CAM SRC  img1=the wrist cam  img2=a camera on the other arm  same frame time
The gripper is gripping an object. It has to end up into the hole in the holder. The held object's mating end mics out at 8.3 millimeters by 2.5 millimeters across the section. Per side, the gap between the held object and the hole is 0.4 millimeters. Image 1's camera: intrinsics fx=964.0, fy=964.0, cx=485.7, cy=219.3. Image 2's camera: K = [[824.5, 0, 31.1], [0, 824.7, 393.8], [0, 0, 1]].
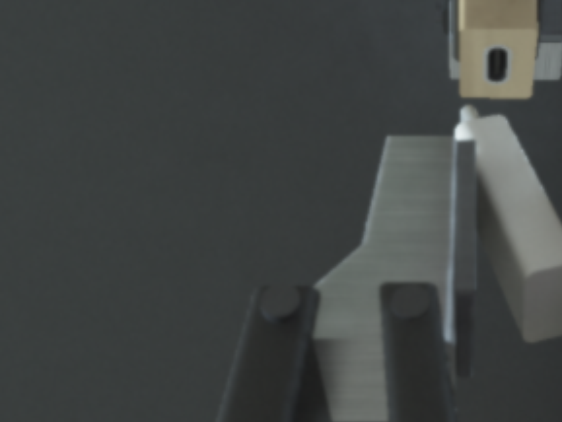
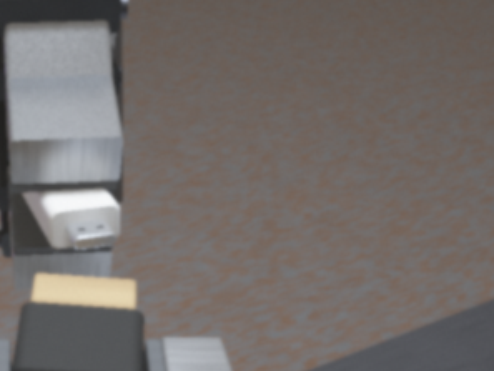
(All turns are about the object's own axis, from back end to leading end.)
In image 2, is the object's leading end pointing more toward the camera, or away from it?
toward
